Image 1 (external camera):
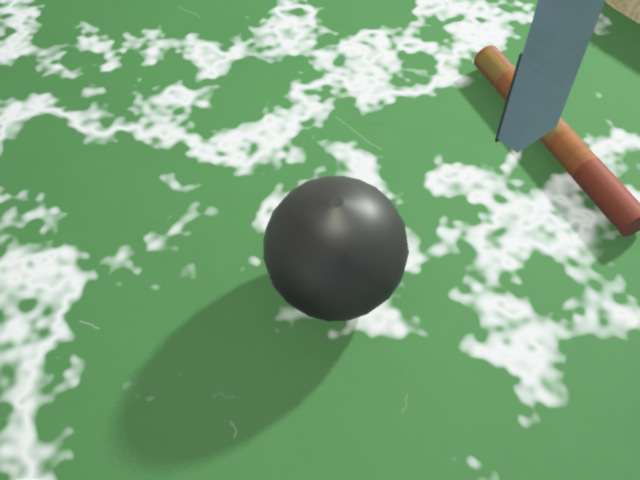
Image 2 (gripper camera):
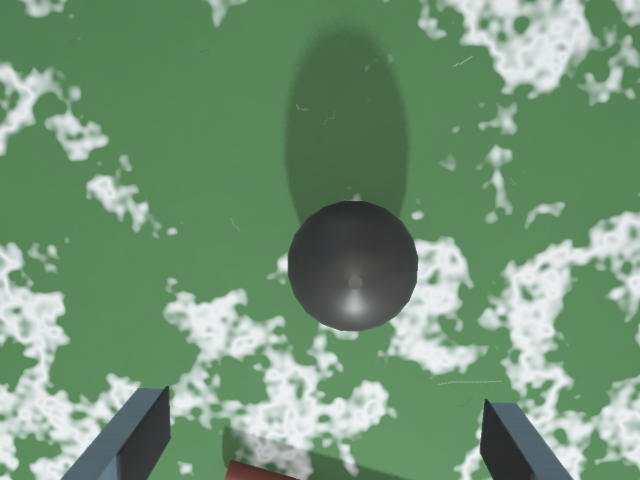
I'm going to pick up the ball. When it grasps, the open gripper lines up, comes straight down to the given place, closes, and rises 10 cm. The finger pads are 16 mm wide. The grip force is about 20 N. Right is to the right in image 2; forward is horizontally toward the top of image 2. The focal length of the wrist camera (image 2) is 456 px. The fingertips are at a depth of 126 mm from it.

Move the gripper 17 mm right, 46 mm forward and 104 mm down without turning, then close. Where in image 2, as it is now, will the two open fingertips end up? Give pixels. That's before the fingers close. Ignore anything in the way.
(275, 207) and (455, 213)

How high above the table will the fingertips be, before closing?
27 mm

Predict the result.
It slips out as the fingers close.

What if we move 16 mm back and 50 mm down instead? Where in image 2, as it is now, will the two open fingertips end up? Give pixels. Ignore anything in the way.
(217, 380) and (438, 389)

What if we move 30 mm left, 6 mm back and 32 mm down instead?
(119, 378) and (365, 388)

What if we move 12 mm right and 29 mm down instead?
(235, 366) and (490, 377)

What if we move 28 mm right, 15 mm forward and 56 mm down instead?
(289, 299) and (511, 307)

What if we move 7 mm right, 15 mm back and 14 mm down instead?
(209, 430) and (485, 442)

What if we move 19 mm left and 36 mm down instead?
(152, 355) and (393, 365)

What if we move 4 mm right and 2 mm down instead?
(187, 408) and (494, 421)
